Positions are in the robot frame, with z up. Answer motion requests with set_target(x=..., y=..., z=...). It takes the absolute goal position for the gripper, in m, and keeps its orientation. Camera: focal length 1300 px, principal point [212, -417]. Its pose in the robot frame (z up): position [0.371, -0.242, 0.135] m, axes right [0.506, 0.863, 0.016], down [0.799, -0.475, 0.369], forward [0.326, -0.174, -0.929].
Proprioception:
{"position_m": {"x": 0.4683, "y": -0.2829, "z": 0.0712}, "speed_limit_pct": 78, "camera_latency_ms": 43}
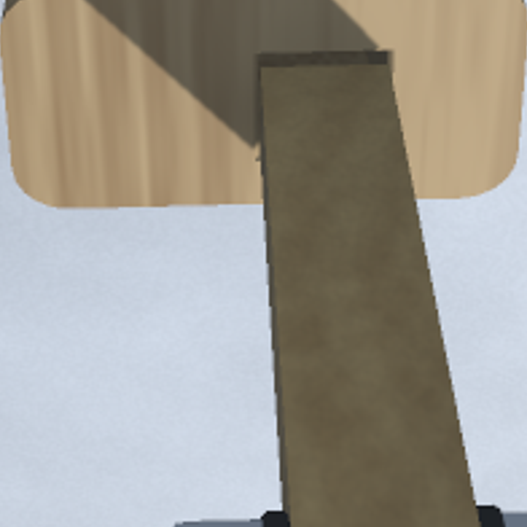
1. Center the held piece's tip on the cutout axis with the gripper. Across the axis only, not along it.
set_target(x=0.4683, y=-0.2828, z=0.0712)
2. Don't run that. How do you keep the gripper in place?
set_target(x=0.4683, y=-0.2829, z=0.0712)
